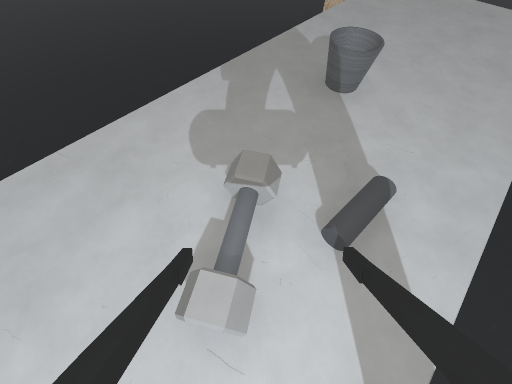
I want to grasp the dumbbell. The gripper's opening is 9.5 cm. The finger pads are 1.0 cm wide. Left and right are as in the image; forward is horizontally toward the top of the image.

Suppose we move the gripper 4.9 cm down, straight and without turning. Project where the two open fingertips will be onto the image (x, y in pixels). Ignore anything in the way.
(206, 272) and (322, 271)

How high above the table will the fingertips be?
6.9 cm

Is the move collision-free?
Yes
